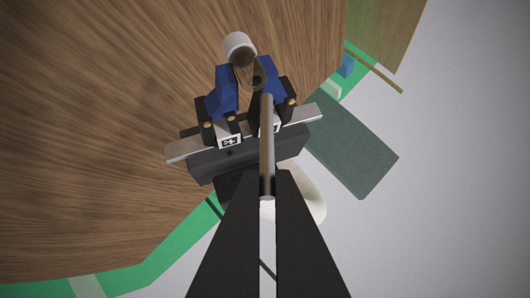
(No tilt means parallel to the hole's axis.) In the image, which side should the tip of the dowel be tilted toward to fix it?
Left
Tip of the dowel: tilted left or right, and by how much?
Right by 19°
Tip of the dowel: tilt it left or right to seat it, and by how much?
Left by 19°
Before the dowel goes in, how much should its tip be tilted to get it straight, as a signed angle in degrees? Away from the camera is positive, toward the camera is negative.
-7°
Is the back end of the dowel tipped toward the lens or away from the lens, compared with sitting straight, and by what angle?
Toward the lens, 7°
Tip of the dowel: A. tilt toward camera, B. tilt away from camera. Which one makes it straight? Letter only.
A
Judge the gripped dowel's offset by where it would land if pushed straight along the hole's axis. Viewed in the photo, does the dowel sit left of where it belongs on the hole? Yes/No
No
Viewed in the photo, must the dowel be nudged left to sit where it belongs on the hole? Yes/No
Yes
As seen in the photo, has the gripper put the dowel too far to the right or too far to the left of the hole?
It has put it too far to the right.
